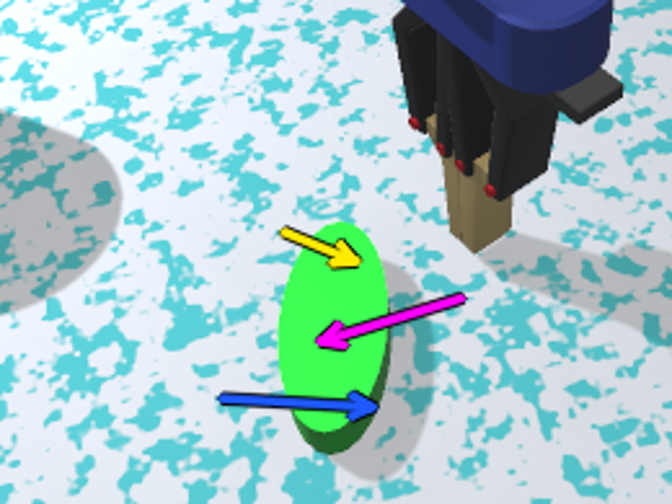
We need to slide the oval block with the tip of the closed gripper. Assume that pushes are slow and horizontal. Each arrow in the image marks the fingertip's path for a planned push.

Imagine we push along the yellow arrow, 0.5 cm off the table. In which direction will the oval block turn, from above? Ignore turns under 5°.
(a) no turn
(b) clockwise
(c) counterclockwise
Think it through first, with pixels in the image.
The push goes from [284, 232] to [355, 261].
In the image, it goes mostly right.
The center of mass is at [336, 332]. Projected to the push's height, it's at [337, 337].
The push's line passes above the center of mass.
Pushing right, above the center of mass, turns it clockwise.
Answer: b
